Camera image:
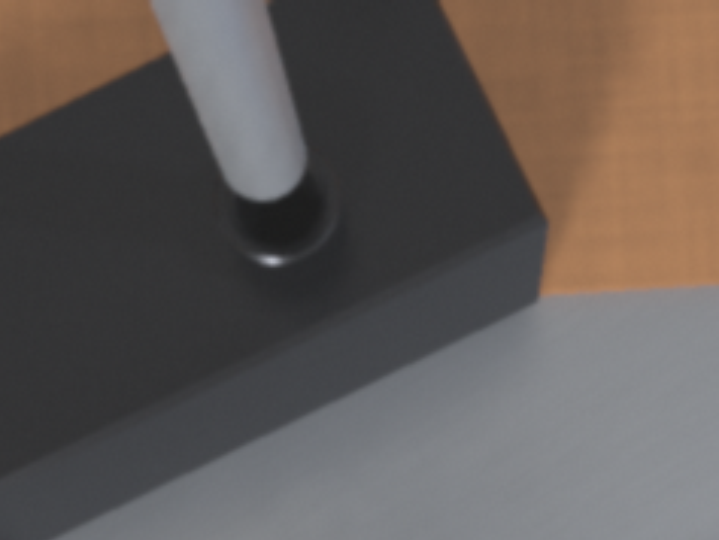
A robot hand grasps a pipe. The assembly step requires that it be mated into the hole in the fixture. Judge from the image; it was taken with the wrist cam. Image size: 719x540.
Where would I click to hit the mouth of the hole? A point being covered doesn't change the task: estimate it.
(276, 198)
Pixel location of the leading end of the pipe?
(263, 157)
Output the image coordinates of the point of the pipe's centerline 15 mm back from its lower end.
(229, 60)
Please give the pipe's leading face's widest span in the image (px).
85
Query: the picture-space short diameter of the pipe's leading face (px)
83
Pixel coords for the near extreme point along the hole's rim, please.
(290, 238)
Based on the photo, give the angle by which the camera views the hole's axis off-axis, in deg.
29
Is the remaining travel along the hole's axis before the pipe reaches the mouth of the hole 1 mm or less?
No
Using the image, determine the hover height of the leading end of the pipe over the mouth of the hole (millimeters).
8.1
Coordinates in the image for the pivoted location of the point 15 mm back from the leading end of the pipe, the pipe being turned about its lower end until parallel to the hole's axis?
(229, 60)
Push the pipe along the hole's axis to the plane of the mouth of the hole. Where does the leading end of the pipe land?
(278, 200)
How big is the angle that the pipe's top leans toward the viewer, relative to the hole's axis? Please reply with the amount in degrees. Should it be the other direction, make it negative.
0
